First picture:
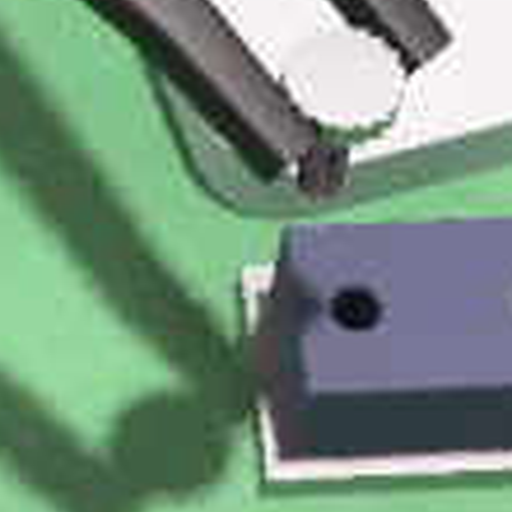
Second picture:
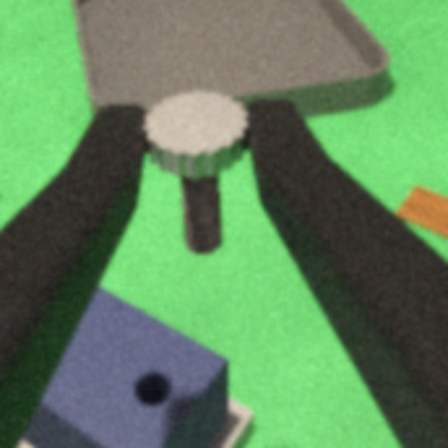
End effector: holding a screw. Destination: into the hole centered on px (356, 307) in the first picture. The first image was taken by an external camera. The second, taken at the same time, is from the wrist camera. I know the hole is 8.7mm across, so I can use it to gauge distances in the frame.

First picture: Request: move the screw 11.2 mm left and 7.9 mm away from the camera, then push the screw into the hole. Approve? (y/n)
No. That move goes the wrong way. Shift the screw 11.2 mm right and 7.9 mm away from the camera. Then slide it straight in.
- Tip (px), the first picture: [317, 180]
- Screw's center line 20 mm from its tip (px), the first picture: [335, 112]
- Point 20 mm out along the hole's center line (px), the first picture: [371, 251]
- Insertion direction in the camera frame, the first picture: [-0.02, 0.56, 0.83]
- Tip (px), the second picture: [203, 242]
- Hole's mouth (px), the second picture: [153, 387]
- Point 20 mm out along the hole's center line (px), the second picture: [149, 329]
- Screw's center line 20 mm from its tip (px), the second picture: [198, 164]
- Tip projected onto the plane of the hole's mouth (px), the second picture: [207, 403]
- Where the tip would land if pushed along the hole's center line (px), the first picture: [283, 330]
